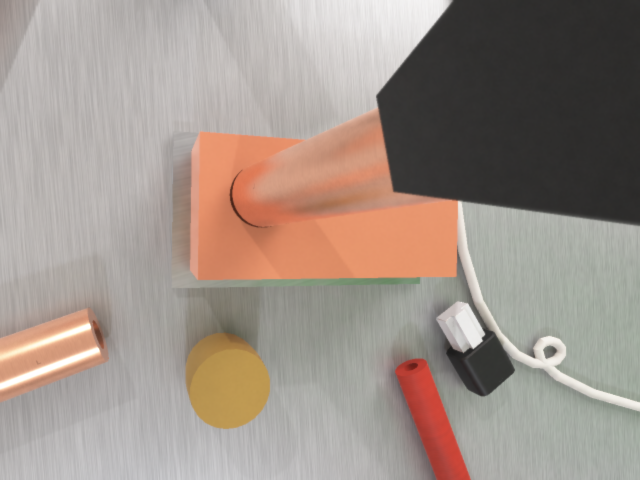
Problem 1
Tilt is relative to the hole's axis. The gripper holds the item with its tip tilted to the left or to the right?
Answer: The tip is tilted to the left.
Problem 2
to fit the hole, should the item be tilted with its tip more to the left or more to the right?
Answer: right
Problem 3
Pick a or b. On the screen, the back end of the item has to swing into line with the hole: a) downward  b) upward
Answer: a
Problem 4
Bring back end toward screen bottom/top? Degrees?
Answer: Toward screen bottom, 3°
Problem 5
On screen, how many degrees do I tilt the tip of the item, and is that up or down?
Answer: 3°, up
